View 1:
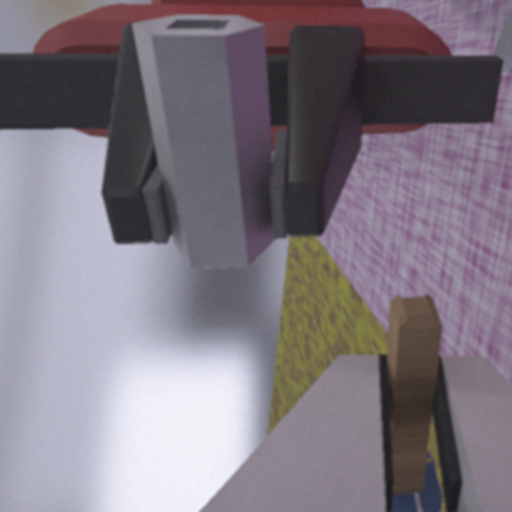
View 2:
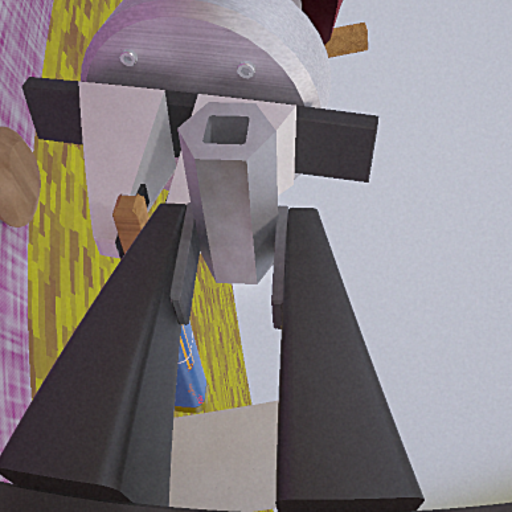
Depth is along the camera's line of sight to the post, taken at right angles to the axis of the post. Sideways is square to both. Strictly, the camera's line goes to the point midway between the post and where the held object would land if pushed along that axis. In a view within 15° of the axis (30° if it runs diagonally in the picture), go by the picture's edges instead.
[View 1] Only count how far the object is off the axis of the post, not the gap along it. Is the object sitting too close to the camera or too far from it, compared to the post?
Too far

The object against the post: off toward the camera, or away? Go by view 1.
away

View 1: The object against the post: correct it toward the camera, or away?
toward the camera

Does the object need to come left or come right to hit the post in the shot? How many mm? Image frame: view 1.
Right, 27 mm

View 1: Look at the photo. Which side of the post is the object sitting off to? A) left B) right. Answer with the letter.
A

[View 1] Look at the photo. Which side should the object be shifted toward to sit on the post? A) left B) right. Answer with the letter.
B
